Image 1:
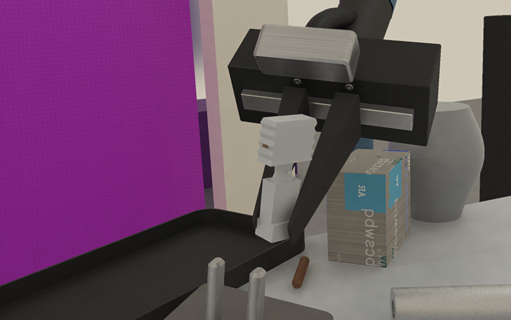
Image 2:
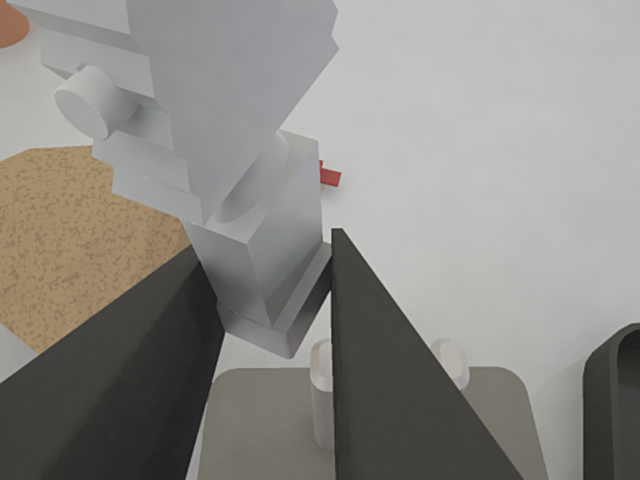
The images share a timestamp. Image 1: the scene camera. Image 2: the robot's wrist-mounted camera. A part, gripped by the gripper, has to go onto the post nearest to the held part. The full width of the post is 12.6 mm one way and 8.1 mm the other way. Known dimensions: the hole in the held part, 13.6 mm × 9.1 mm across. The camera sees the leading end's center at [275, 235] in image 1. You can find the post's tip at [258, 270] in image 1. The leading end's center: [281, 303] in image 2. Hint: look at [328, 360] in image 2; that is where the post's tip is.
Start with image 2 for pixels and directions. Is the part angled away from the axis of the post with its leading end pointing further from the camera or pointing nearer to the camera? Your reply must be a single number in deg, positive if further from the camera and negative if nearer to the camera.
0

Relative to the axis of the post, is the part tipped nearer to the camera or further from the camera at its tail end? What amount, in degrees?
0°
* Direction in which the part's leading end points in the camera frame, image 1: [-0.11, 0.95, 0.28]
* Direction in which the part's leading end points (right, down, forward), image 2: [0.06, 0.60, 0.80]
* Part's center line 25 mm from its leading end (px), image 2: [261, 217]
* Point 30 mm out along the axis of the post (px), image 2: [327, 286]
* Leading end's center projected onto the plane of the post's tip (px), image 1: [271, 273]
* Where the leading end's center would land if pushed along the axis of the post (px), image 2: [289, 358]
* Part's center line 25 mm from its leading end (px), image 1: [280, 193]

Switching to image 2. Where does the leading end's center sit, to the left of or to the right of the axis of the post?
Left

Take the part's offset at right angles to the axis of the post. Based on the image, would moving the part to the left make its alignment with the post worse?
Yes

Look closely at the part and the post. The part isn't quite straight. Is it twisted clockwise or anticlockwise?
clockwise

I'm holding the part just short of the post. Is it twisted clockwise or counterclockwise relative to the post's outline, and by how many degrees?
Clockwise, 26 degrees.

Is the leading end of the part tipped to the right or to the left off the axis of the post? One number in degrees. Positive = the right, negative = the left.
2

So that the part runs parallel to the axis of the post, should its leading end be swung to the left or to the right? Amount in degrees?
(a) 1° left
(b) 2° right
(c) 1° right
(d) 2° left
d
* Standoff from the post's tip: 23.6 mm

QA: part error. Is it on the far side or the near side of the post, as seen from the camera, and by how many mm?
Far side, 1.2 mm

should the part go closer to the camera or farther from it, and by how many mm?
closer to the camera, 1.2 mm

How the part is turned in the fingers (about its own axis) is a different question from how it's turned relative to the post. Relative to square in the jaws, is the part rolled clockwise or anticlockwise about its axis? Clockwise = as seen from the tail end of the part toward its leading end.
Clockwise
